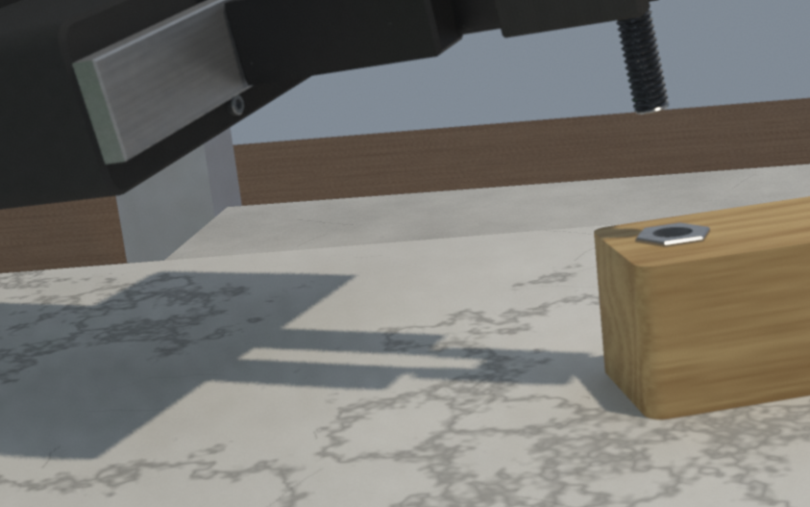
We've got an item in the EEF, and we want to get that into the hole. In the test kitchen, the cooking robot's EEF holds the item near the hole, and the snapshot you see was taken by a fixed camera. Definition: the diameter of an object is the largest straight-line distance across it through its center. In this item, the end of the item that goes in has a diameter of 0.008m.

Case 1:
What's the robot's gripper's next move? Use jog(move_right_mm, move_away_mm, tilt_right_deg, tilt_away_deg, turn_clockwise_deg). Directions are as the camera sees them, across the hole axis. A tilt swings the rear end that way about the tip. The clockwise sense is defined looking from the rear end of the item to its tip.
jog(2.7, -1.0, 7, 5, 0)
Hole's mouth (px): [672, 232]
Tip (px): [651, 108]
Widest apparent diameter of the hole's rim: 40 px
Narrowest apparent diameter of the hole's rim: 10 px
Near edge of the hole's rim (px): [672, 237]
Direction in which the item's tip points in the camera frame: [0.24, 0.91, 0.32]
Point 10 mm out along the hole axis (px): [669, 187]
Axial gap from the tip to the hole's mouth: 0.0275 m
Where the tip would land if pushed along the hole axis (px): [660, 231]
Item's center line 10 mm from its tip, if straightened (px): [648, 62]
